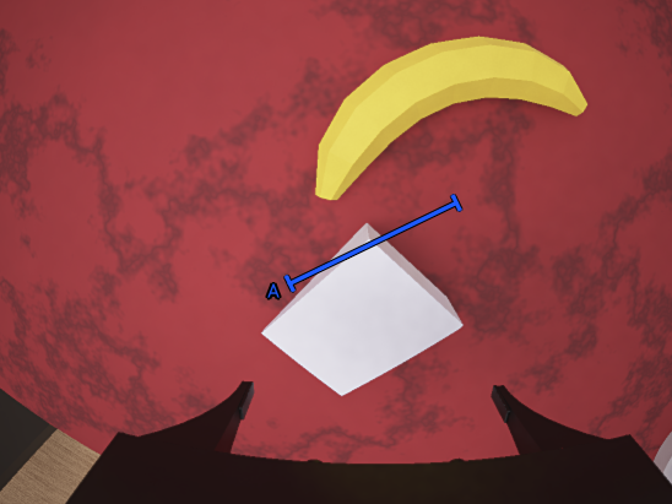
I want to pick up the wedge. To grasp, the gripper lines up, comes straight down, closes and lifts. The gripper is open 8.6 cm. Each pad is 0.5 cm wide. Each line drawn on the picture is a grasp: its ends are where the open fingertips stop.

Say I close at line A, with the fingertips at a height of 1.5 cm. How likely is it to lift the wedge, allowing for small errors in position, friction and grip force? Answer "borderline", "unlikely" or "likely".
unlikely
